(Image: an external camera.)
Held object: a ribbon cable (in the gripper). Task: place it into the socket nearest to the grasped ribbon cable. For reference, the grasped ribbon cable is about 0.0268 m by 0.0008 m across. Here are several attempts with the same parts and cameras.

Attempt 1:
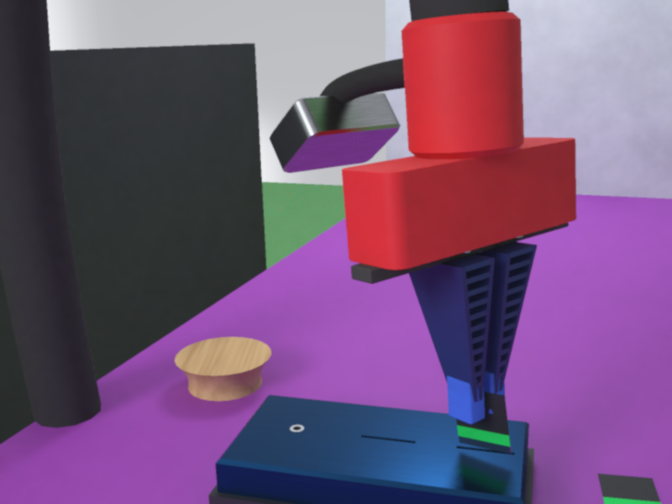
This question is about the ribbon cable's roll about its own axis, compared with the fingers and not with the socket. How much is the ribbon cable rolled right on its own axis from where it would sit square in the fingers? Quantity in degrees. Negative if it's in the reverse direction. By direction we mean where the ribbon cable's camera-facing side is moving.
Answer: +18

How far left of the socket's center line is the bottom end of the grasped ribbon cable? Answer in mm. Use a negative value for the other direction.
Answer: +0.2

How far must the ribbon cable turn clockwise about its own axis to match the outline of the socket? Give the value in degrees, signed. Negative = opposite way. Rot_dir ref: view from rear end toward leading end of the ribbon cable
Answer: -19

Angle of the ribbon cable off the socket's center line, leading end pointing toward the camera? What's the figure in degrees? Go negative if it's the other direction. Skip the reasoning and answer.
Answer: -5

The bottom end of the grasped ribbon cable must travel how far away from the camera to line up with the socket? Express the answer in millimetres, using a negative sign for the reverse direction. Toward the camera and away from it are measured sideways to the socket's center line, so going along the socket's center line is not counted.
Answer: +5.7
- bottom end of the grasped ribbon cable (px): [484, 447]

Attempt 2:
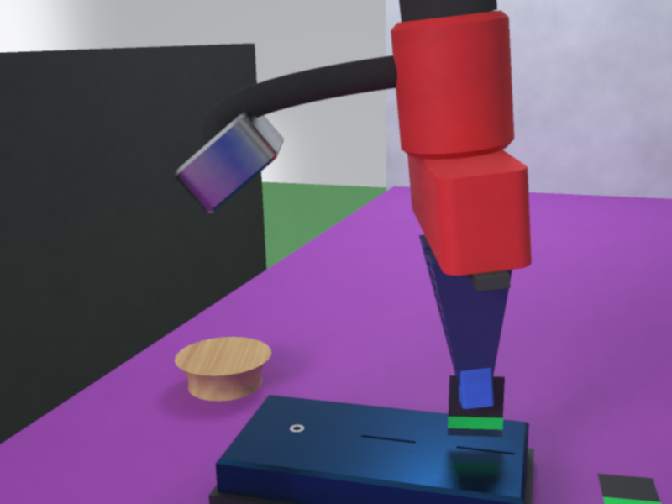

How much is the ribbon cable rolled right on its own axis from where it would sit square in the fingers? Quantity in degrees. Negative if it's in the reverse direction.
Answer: -5

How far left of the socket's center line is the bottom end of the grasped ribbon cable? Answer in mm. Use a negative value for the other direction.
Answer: +5.3

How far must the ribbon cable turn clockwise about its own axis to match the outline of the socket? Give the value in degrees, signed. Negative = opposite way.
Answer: +11

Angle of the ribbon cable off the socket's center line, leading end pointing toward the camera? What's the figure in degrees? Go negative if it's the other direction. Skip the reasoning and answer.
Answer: +3

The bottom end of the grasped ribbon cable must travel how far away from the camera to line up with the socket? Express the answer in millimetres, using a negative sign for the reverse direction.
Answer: -3.7
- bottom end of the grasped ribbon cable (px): [474, 435]

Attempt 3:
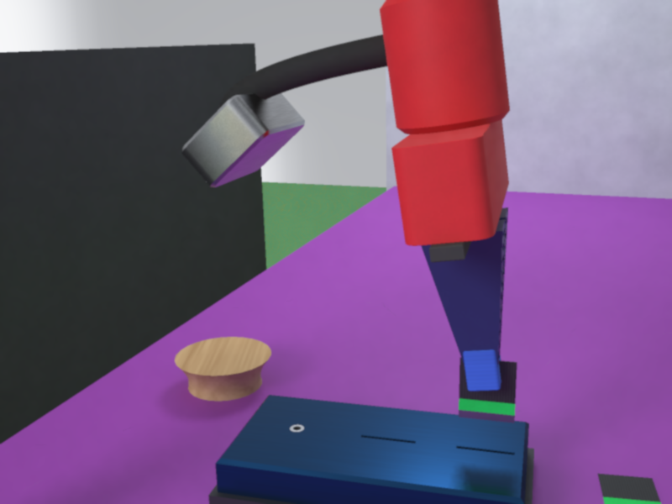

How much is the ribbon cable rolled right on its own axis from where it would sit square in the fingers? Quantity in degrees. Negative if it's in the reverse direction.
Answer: 0

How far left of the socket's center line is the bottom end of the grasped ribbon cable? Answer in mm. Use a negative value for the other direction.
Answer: 0.0

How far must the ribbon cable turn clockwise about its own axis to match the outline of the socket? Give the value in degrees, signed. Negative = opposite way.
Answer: 0

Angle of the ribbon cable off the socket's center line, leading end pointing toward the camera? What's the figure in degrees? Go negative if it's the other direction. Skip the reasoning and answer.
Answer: 0

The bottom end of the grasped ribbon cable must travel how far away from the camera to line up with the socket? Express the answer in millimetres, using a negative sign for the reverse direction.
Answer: 0.0
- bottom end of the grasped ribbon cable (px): [486, 419]
